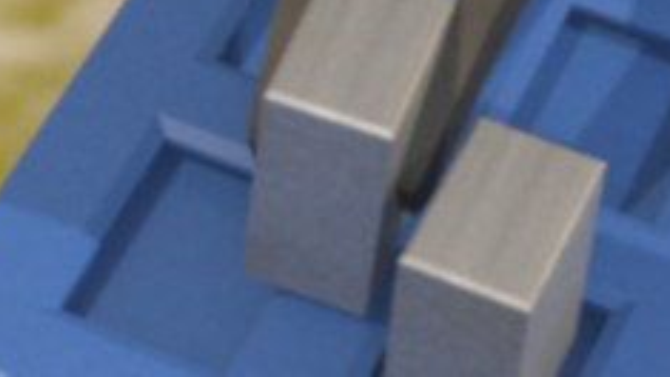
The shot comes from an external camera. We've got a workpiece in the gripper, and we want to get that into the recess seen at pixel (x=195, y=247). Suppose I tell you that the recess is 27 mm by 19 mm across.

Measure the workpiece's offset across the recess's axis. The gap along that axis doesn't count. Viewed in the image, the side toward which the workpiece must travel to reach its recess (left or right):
Left
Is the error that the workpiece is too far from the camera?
Yes
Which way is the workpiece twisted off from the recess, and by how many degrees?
Counterclockwise, 4°
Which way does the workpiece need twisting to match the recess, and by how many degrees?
Clockwise, 4°
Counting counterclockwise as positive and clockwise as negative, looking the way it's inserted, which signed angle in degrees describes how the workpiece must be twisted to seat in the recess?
-4°
